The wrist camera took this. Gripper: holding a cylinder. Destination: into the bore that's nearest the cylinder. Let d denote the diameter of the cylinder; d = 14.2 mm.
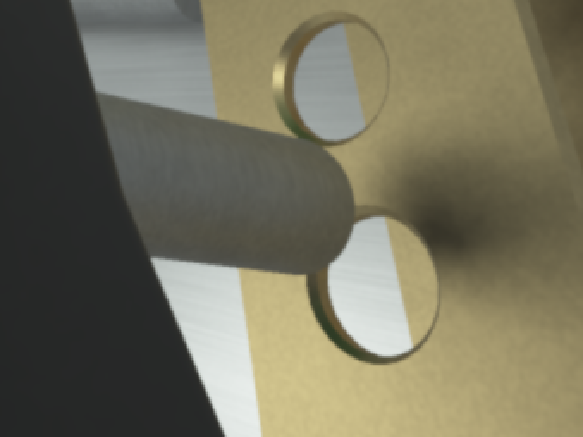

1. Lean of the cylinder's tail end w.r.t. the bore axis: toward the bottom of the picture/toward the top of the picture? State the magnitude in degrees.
1° down
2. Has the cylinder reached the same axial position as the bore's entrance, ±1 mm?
no
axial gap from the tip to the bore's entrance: 10.0 mm
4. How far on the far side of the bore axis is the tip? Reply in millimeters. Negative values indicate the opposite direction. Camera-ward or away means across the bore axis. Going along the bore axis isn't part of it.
1.9
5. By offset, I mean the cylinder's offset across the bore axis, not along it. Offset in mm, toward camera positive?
-1.9 mm
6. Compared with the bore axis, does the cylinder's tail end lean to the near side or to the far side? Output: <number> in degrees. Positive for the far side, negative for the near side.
-7
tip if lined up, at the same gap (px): [301, 271]
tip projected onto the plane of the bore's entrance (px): [357, 218]
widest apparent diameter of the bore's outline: 144 px
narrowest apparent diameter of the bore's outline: 117 px
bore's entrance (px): [368, 282]
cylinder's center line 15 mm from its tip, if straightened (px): [184, 183]
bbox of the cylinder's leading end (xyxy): [235, 138, 354, 275]
